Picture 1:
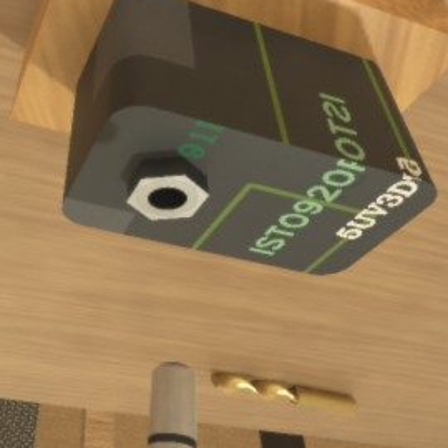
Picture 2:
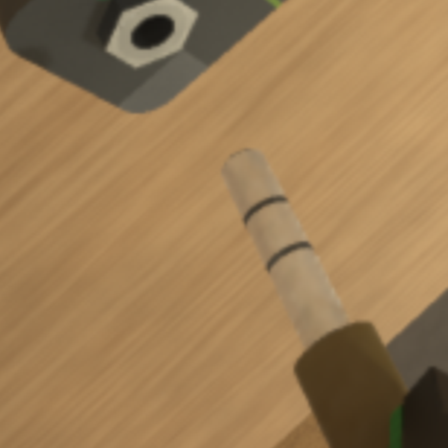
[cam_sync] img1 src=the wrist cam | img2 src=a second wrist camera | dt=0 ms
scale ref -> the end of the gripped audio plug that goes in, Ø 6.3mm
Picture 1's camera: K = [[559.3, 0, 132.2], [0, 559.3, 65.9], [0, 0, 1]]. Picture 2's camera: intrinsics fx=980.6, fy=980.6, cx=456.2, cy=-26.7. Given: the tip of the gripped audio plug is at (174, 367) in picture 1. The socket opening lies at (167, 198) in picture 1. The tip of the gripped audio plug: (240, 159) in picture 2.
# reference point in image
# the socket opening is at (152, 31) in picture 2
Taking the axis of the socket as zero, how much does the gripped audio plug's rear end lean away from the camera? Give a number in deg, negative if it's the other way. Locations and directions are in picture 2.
2
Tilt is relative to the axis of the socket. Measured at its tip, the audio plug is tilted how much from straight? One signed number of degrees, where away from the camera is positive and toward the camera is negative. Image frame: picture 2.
-2°
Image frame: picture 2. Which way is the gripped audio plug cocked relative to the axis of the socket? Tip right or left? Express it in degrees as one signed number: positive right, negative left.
4
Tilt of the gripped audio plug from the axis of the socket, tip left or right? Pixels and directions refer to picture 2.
Right
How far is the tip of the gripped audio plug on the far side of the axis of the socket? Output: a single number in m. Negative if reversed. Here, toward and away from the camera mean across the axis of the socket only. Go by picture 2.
0.0013
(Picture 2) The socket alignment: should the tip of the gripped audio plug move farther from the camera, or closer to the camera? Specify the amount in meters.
Closer, 0.0013 m
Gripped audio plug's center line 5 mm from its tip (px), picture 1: (173, 406)
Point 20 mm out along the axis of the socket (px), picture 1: (172, 311)
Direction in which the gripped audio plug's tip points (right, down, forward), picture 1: [0.09, -0.66, 0.75]
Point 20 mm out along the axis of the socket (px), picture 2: (208, 122)
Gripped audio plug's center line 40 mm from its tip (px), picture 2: (372, 423)
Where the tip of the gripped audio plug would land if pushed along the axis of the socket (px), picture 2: (162, 33)
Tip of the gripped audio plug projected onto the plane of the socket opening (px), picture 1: (167, 204)
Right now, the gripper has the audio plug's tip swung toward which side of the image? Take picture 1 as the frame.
Right
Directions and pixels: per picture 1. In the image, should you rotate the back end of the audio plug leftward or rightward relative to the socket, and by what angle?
Rightward, 4°
